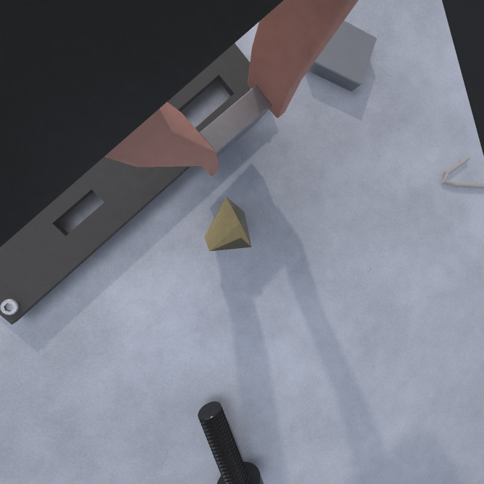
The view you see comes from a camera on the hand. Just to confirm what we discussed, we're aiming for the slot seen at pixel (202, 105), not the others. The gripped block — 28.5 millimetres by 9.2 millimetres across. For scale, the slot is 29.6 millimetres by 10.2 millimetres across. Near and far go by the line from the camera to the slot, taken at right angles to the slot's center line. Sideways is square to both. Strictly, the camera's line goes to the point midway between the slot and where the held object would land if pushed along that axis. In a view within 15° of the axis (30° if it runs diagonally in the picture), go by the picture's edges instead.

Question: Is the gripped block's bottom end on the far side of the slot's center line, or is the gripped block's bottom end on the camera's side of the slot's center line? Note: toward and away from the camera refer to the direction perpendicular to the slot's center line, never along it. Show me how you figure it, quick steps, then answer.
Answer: Lower end at (224,137), slot at (202,105)
Gap along the axis ≈ 3.9 mm
Pushed straight in, it lands at (222,139)
Its miss has a component of 22.5 px towards the camera
Scale that way ≈ 2.25 px/mm
Offset = 22.5 / 2.25 = 10.0 mm
Final answer: camera's side

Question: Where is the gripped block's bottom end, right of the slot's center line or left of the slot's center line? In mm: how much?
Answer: 13.6 mm right
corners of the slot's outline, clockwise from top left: (168,117), (218,74), (234,93), (185,136)
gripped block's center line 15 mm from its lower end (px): (231,126)
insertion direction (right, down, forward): [-0.21, -0.07, 0.97]
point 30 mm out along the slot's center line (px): (209,75)
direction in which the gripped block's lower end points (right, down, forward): [-0.25, -0.03, 0.97]
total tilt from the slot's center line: 3°
